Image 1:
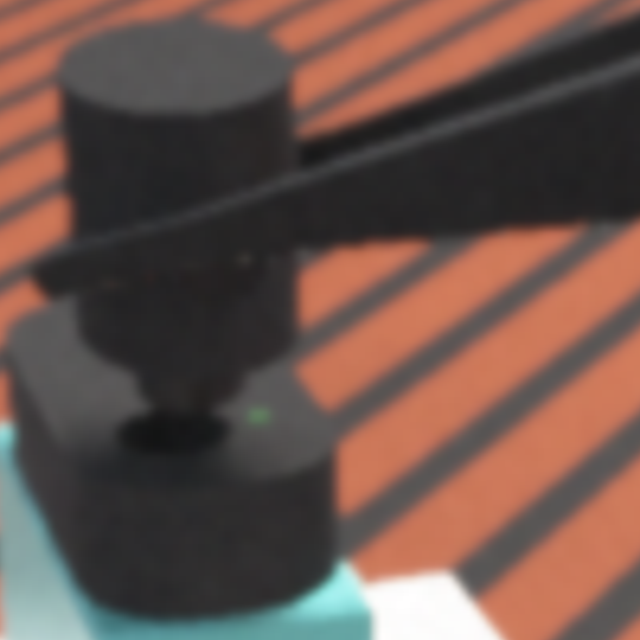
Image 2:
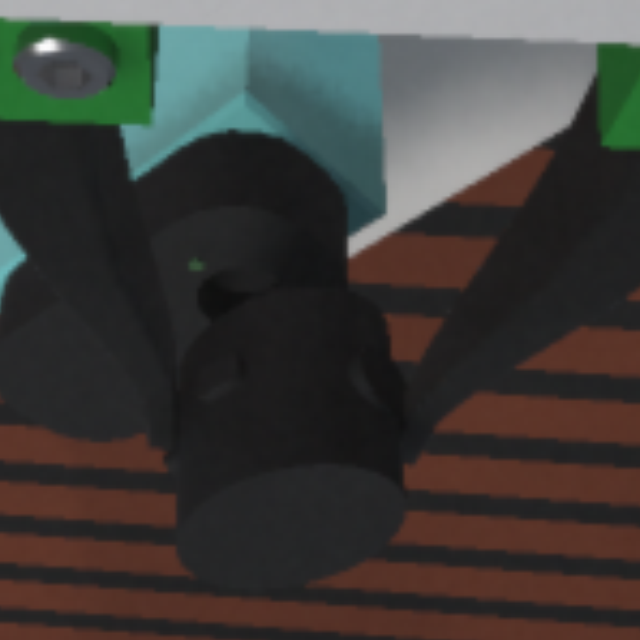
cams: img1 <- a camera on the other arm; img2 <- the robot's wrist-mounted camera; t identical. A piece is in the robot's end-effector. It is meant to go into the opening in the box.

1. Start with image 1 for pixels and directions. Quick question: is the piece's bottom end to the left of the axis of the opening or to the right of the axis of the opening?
Right

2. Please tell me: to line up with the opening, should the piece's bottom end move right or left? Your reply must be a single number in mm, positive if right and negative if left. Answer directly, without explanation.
-2

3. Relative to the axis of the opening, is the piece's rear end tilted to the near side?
Yes

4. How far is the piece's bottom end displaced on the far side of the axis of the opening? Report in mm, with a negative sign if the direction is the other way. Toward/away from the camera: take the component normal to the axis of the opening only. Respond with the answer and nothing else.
-7
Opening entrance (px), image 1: (173, 431)
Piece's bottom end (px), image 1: (191, 390)
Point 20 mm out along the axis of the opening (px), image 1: (166, 243)
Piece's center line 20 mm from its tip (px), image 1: (180, 197)
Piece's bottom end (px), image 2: (280, 314)
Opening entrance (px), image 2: (242, 299)
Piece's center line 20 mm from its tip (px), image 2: (285, 439)
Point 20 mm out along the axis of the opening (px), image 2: (237, 416)
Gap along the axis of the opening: 7 mm
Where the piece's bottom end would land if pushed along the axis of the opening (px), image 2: (281, 273)
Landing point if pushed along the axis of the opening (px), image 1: (193, 457)

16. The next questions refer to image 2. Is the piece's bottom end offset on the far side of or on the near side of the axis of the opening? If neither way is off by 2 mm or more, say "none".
Near side

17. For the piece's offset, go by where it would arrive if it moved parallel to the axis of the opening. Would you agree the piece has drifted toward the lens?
Yes
